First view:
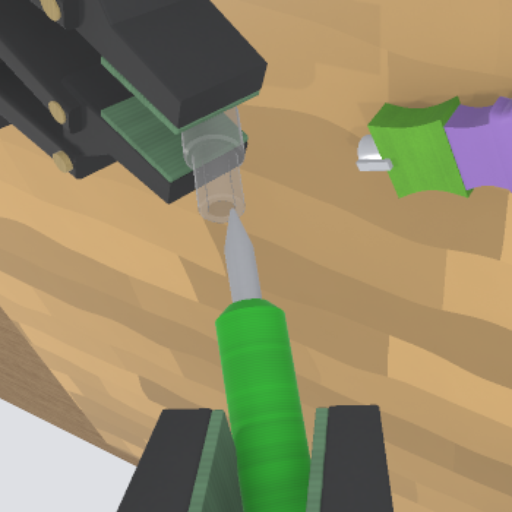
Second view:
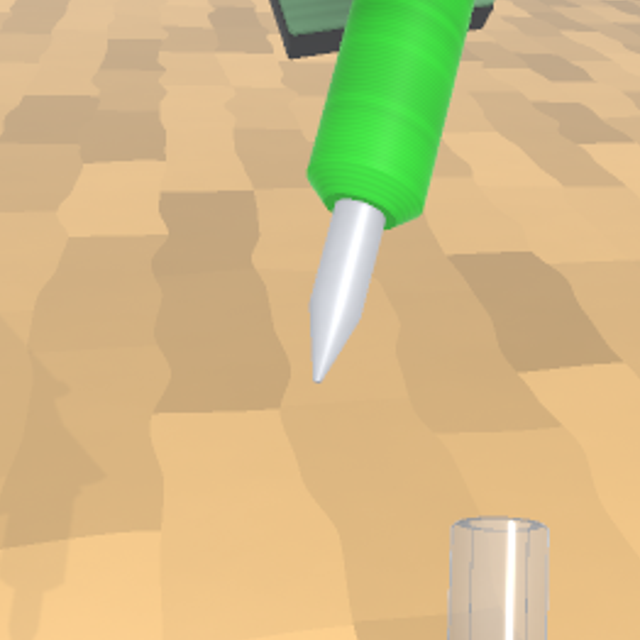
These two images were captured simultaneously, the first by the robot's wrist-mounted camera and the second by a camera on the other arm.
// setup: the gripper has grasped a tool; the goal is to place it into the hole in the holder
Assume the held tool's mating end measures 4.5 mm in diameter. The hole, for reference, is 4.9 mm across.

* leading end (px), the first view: [232, 209]
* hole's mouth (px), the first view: [222, 210]
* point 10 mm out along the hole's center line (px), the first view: [228, 255]
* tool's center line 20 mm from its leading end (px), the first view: [252, 329]
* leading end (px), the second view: [316, 381]
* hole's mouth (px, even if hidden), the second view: [500, 524]
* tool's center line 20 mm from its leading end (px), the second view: [369, 175]
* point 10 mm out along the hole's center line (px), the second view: [503, 413]
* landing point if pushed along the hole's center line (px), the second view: [310, 520]
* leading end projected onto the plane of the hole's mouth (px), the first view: [223, 149]
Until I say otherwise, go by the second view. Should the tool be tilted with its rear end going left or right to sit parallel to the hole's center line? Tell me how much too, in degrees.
11 degrees left
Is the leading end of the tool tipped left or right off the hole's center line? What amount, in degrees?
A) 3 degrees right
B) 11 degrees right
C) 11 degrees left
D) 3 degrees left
C
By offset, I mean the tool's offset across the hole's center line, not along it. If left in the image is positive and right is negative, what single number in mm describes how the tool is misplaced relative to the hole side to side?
+16 mm
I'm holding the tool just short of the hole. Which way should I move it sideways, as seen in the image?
Right.
